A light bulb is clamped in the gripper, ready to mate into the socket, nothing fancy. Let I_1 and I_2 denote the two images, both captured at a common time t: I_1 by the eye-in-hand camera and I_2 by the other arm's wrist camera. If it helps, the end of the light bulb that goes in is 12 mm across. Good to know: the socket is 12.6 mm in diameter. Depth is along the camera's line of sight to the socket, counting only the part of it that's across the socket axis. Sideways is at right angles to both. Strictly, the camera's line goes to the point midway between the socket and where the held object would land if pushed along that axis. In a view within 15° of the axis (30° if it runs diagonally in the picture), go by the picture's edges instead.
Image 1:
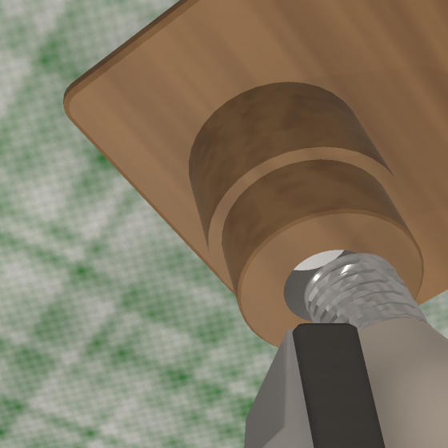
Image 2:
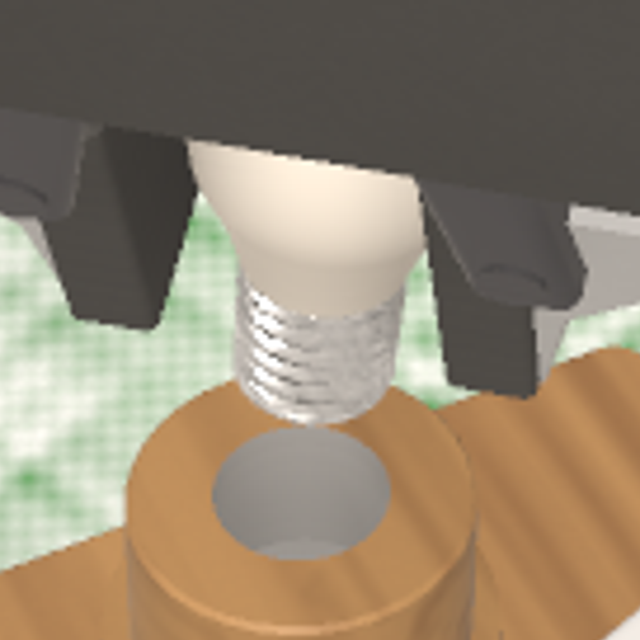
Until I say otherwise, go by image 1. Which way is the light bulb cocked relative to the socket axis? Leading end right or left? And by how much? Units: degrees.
3° left
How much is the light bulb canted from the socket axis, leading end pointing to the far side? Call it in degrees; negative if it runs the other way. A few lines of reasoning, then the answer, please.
Leading end at [348, 286]
20 mm back along its center line: [416, 409]
If it were straight, that would be at [402, 402]
The difference has a component of 12.0 px to the far side
At about 6.34 px/mm, that's 12.0 / 6.34 = 1.9 mm
Its back end leans asin(1.9 / 20) = 5° that way, so its leading end points to the near side
=> -5
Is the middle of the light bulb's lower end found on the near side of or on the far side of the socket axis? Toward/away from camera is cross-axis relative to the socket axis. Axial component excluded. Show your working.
Image 1: leading end at [348, 286], socket at [330, 287]
Image 2: leading end at [313, 363], socket at [301, 492]
Let g be the gap along the axis, d the offset away from image 1's camera, and s the offset to the right in image 1
s ≈ 2.1 mm
In image 1 it looks 0.7 mm out along the axis: 0.67 g + 0.74 d - 0.01 s = 0.7
In image 2 it looks 8.9 mm out along the axis: 0.67 g - 0.72 d + 0.16 s = 8.9
Solving: g = 7.0 mm, d = -5.4 mm
=> Near side
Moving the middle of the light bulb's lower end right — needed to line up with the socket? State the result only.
No
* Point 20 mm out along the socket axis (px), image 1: [376, 393]
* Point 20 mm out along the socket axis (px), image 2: [300, 287]
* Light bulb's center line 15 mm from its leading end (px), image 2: [328, 220]
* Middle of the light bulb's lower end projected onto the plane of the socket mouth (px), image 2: [313, 432]
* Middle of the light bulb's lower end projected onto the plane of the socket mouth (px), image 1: [333, 253]
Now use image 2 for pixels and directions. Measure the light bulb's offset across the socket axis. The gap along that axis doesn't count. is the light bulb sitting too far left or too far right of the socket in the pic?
too far right
